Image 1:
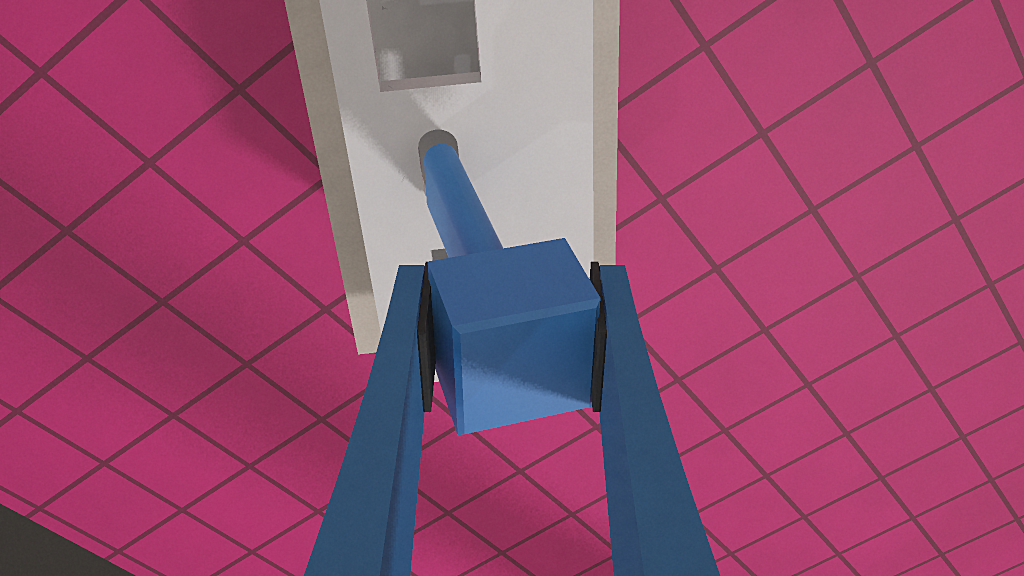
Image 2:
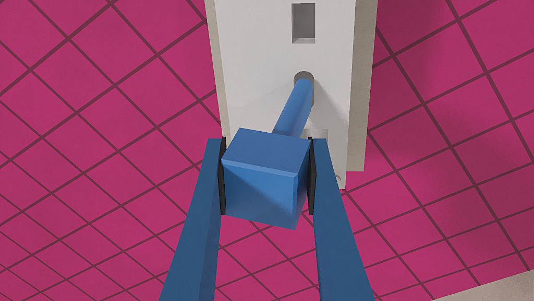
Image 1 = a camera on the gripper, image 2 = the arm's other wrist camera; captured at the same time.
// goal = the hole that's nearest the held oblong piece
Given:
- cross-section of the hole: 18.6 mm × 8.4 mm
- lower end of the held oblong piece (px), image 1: (441, 179)
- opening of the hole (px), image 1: (440, 168)
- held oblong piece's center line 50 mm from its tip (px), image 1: (508, 328)
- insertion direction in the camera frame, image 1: [-0.10, -0.61, 0.78]
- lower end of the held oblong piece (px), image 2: (303, 97)
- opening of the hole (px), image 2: (304, 91)
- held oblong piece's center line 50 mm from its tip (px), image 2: (268, 174)
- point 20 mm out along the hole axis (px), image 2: (301, 118)
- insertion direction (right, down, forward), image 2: [0.10, -0.61, 0.78]
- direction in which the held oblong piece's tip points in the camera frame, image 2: [0.28, -0.59, 0.76]
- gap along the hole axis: 4.8 mm
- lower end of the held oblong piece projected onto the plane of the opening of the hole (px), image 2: (304, 91)
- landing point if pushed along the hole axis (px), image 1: (440, 168)
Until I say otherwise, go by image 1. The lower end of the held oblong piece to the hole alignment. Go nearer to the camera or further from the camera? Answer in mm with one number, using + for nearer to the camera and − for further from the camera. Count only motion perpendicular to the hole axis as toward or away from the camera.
0.0
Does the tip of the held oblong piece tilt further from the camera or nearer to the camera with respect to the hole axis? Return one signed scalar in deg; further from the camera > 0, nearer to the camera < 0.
-0.4
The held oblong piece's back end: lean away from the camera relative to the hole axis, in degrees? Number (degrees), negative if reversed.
0.4
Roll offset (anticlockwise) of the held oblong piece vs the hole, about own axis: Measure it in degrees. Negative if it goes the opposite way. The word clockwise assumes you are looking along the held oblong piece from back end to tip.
-3.1
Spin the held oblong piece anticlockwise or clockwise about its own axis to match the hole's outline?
anticlockwise
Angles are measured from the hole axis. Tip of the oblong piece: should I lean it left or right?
Right.
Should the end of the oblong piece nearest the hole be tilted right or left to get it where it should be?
right
